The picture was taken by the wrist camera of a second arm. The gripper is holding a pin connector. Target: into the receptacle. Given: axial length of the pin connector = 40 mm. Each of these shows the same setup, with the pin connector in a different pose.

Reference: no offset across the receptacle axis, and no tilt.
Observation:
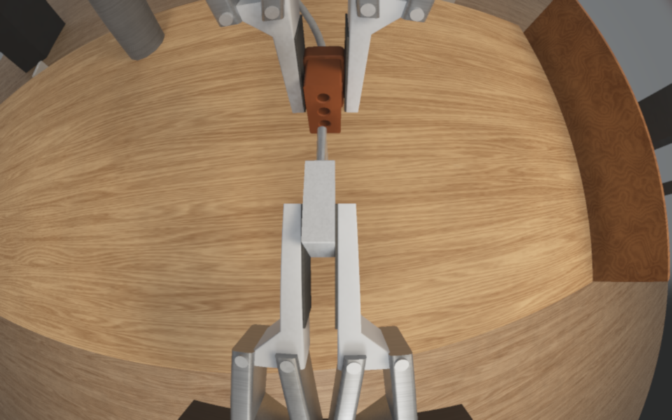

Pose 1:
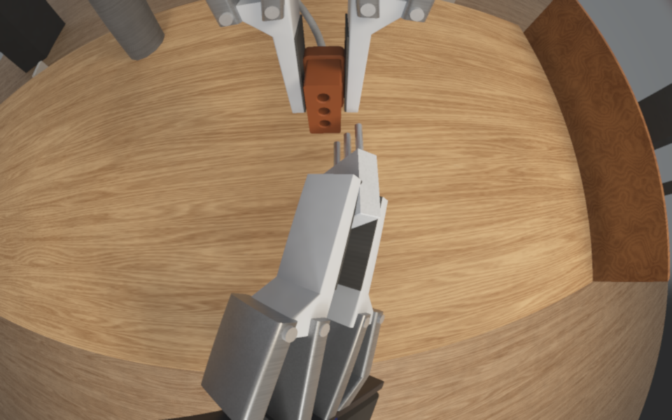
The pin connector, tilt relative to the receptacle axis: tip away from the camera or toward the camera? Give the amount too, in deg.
0°

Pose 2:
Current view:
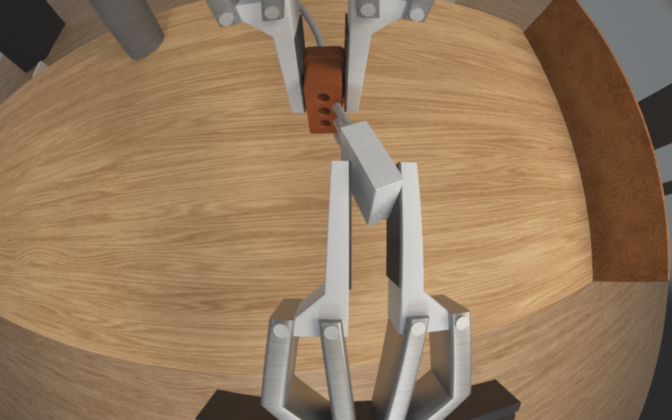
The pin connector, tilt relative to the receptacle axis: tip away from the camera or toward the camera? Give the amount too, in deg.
away, 8°

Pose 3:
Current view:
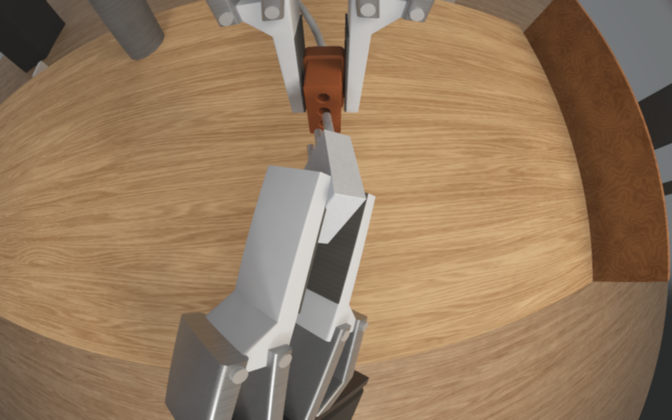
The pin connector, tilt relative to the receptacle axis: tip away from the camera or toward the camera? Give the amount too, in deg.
away, 15°
